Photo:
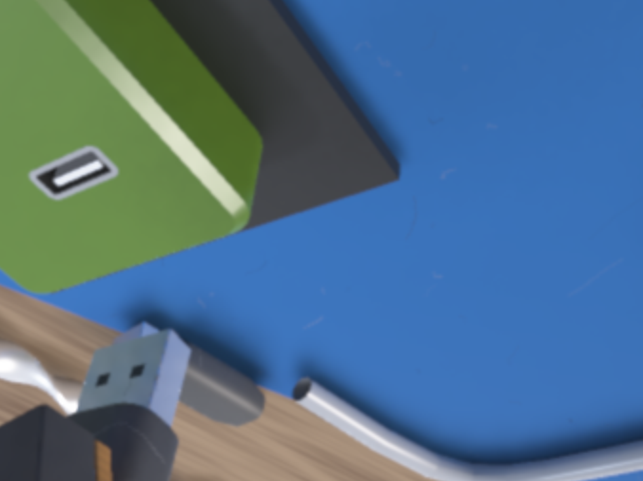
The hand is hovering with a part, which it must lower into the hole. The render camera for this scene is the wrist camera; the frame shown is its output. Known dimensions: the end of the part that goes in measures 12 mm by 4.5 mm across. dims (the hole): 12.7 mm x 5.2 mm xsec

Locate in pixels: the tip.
(142, 349)

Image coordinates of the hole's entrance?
(72, 173)

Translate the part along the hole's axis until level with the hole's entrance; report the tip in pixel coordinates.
(194, 125)

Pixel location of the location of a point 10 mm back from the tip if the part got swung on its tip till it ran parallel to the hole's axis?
(125, 419)

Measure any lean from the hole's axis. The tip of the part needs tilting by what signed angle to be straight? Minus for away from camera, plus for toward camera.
+4°

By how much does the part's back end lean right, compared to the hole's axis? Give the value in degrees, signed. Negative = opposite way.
-3

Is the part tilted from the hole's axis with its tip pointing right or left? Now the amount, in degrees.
Right, 3°

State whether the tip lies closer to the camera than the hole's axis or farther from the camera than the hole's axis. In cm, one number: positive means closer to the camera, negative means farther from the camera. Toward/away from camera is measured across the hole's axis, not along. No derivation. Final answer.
1.70

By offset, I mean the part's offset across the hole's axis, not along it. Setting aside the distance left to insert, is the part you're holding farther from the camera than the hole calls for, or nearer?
Nearer

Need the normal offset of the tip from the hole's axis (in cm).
2.32 cm

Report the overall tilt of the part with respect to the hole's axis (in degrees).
5°
